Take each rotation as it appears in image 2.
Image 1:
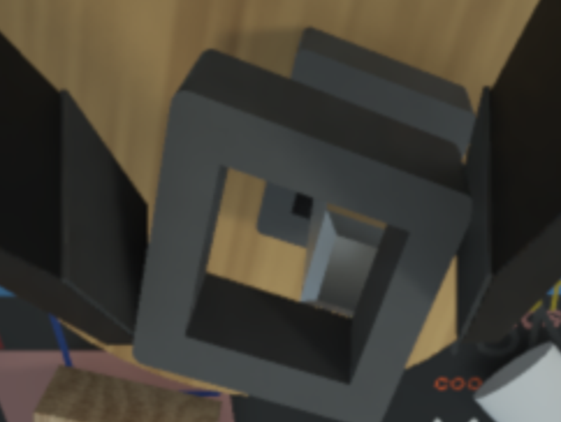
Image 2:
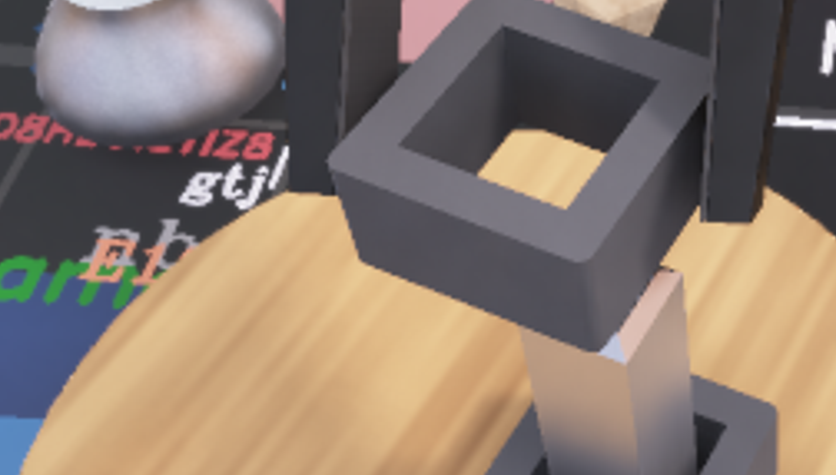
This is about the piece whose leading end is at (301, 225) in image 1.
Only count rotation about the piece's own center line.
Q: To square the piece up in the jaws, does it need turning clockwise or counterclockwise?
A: counterclockwise
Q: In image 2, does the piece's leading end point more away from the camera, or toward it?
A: away
